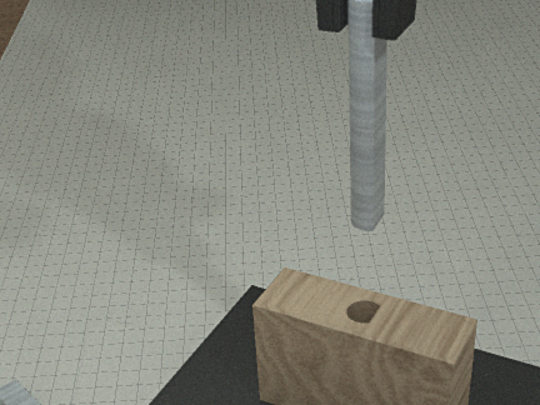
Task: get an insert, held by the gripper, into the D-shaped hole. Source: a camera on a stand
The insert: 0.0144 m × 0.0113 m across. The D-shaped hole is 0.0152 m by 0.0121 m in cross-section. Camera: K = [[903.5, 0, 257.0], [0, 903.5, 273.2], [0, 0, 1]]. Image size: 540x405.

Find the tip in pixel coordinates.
(369, 220)
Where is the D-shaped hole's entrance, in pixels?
(364, 310)
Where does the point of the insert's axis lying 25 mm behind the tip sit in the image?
(369, 166)
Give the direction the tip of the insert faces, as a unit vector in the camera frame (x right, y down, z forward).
[0.08, 0.77, 0.63]
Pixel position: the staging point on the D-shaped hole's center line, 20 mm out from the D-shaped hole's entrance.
(365, 272)
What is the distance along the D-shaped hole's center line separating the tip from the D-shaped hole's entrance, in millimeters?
43.5
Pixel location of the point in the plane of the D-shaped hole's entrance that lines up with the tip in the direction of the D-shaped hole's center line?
(367, 306)
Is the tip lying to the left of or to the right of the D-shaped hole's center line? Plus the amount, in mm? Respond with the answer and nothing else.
1.2 mm right
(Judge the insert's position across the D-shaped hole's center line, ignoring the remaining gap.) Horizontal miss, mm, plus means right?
1.2 mm
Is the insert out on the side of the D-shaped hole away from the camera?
Yes
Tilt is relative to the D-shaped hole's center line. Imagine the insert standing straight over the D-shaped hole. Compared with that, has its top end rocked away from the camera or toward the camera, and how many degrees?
Toward the camera, 3 degrees.
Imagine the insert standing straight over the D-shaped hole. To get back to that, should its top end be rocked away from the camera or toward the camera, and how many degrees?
Away from the camera, 3 degrees.
